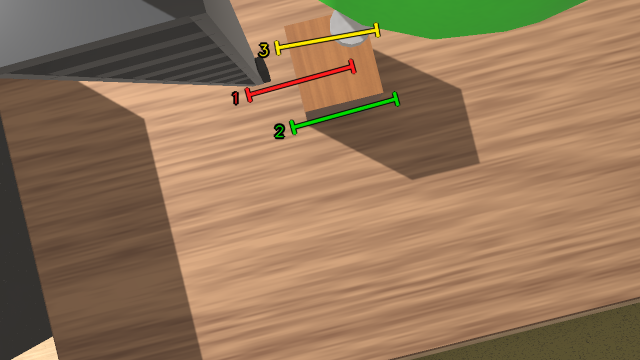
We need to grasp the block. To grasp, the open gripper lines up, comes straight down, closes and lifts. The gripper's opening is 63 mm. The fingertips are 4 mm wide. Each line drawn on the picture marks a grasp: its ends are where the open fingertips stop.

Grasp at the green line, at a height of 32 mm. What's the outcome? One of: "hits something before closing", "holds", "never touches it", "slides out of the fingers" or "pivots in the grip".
slides out of the fingers
